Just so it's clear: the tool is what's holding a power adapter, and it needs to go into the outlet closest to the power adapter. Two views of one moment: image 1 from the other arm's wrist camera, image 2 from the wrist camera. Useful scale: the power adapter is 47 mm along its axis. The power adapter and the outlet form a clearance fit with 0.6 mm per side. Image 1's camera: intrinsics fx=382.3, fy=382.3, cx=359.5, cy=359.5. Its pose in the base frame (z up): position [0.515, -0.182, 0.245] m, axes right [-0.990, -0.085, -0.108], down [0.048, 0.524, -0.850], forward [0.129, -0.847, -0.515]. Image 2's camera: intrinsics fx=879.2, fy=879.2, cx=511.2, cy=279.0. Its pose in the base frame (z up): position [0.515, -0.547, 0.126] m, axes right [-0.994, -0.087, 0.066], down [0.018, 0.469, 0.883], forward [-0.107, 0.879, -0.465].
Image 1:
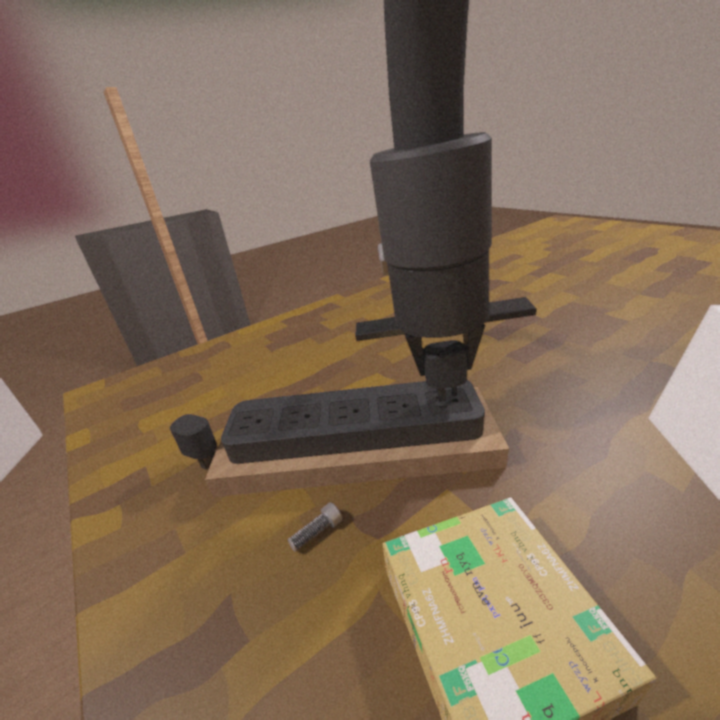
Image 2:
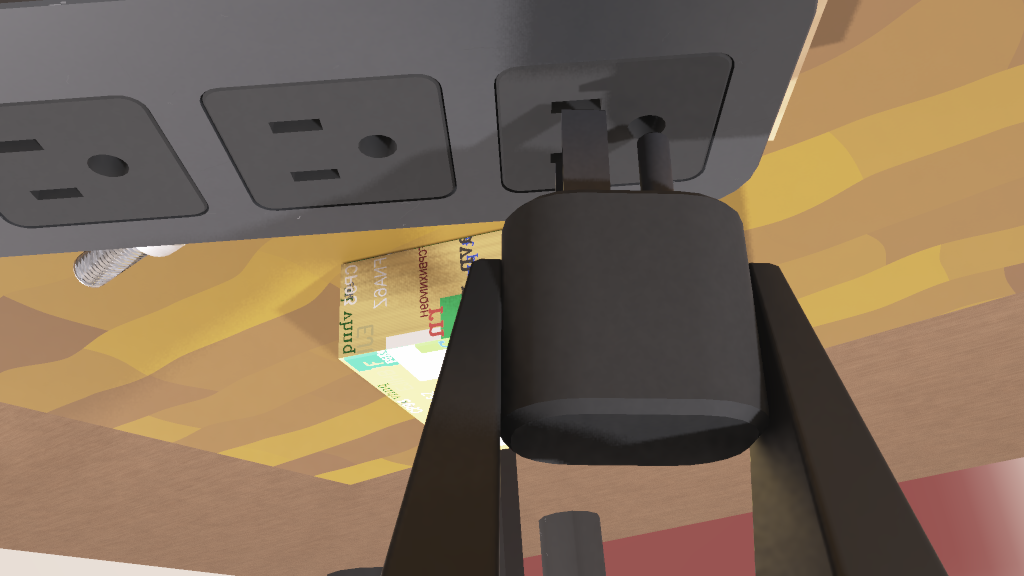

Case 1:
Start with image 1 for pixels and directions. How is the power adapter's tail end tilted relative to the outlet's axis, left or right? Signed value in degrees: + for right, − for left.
-3.9
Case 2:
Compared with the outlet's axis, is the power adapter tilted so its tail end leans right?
no
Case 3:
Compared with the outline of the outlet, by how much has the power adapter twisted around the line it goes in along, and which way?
Clockwise, 3.2°.
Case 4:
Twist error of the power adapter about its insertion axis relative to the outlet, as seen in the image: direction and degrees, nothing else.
clockwise 3.2°
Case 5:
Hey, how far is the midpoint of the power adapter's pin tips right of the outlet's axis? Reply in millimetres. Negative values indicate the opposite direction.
0
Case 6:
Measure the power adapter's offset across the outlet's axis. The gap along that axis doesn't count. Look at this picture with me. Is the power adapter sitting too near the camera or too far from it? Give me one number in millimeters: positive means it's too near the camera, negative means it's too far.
-3 mm
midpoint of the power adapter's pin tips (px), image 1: [447, 395]
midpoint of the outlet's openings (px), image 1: [448, 401]
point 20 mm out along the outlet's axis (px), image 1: [448, 381]
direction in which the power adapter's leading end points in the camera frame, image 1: [0.18, 0.84, 0.51]
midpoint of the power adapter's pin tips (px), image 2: [613, 138]
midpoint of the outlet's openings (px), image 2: [608, 130]
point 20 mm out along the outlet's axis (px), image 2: [624, 242]
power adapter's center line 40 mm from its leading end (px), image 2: [629, 391]
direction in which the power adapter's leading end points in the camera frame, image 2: [0.00, -0.88, 0.47]
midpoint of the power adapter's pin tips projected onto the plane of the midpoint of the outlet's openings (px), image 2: [610, 119]
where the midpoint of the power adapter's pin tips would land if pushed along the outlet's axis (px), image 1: [447, 399]
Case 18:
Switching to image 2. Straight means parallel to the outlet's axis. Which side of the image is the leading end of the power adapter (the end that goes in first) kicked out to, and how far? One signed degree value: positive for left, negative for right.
-3.9°
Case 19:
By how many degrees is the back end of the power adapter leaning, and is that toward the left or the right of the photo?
3.9°, toward the left.
